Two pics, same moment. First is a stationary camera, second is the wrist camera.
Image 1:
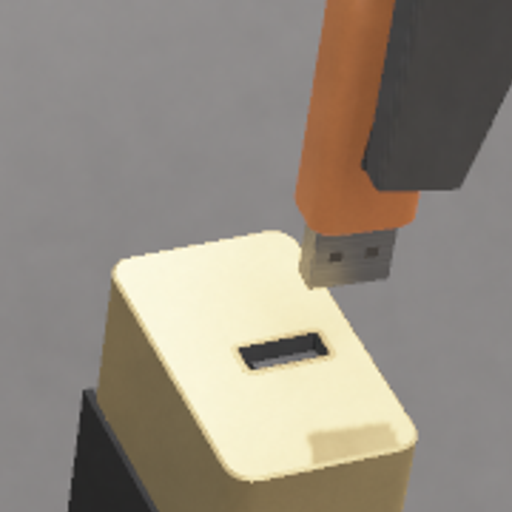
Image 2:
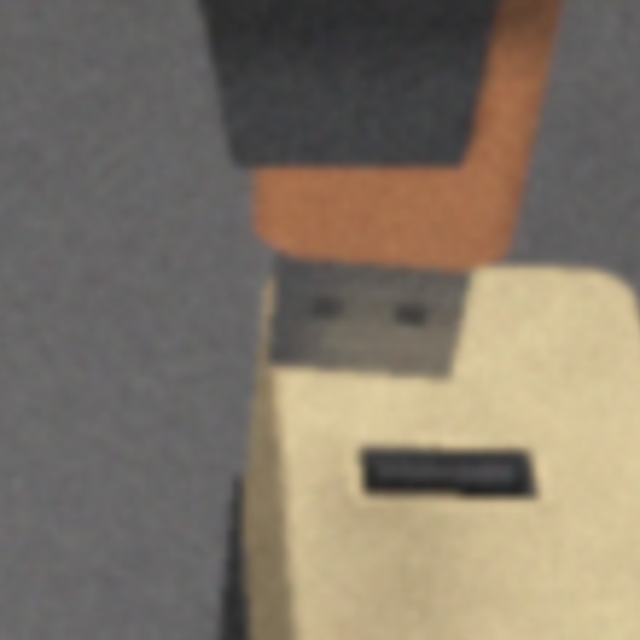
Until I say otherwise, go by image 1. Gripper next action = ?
Roll the grasped connector 4.6° counterclockwise, as seen from its tail end. Move the grasped connector 6.3 mm left and 4.4 mm toward the camera. Then push it straight in.
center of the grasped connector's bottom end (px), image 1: [342, 275]
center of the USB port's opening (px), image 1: [283, 351]
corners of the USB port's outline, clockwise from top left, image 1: [235, 348], [316, 331], [331, 354], [249, 371]
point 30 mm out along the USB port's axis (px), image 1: [310, 186]
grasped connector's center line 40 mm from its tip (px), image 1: [382, 48]
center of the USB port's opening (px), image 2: [448, 472]
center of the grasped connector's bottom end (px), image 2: [359, 352]
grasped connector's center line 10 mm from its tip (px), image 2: [377, 236]
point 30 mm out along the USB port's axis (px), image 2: [519, 134]
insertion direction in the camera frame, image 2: [-0.11, 0.58, 0.81]
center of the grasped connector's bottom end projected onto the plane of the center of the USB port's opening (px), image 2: [339, 476]
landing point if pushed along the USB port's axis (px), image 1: [331, 338]
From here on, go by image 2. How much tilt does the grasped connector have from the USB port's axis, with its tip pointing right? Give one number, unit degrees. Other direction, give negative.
0.0
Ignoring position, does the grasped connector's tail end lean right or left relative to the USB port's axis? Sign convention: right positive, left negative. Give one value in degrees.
0.0
